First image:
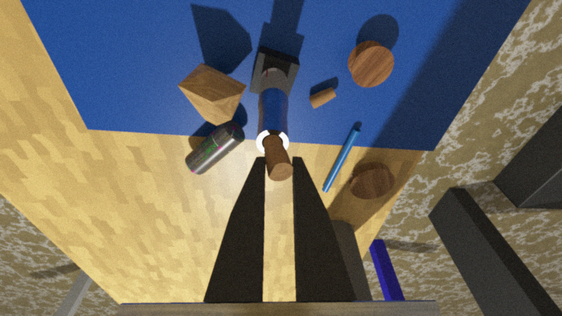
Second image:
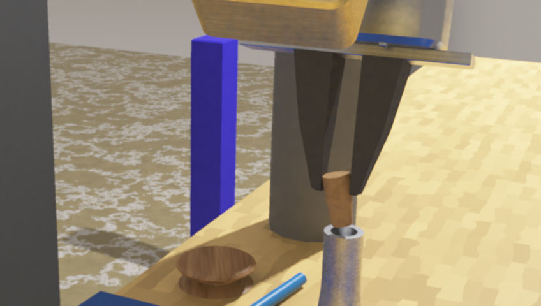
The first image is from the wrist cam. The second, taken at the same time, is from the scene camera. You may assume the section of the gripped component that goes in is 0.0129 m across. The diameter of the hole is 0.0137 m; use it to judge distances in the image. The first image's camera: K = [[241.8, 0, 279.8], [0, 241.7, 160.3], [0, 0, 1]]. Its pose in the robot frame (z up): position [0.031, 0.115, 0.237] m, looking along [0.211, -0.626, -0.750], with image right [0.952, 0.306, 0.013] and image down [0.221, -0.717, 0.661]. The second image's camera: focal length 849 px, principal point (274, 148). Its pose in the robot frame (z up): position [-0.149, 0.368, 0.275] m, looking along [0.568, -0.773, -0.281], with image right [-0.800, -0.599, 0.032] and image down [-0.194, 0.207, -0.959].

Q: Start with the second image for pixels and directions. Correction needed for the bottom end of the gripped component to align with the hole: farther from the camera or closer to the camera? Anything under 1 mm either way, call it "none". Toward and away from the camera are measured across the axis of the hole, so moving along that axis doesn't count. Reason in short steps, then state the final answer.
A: The second image: tip at (342, 224), hole at (344, 231)
The first image: tip at (271, 141), hole at (272, 143)
Let g be the gap along the axis, d the offset away from the second image's camera, and s the offset to the right in the second image
s ≈ -1.0 mm
In the second image it looks 3.1 mm out along the axis: 0.93 g + 0.37 d = 3.1
In the first image it looks -0.8 mm out along the axis: 0.6 g + 0.77 d + 0.21 s = -0.8
Solving: g = 5.3 mm, d = -4.9 mm
Final answer: farther
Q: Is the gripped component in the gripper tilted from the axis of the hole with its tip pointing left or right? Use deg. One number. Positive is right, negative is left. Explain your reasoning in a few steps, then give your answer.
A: Tip at (342, 224)
20 mm back along its center line: (337, 185)
If it were straight, that would be at (344, 186)
The difference has a component of 7.2 px left
At about 2.06 px/mm, that's 7.2 / 2.06 = 3.5 mm
Its rear end leans asin(3.5 / 20) = 10° that way, so its tip points right
Final answer: 10
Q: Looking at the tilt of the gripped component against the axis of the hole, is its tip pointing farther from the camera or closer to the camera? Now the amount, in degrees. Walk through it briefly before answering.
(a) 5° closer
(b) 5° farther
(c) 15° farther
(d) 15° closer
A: If it were straight, the gripped component would be seen about 69° from end-on
It's seen about 74° from end-on
Its rear end leans 74 - 69 = 5° farther from the camera, so its tip points closer to the camera
Final answer: a
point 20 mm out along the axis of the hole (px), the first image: (272, 164)
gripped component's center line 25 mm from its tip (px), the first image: (280, 172)
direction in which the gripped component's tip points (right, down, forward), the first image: [-0.20, -0.68, 0.70]
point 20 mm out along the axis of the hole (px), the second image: (346, 193)
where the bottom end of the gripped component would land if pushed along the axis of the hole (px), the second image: (341, 234)
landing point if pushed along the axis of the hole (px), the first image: (272, 136)
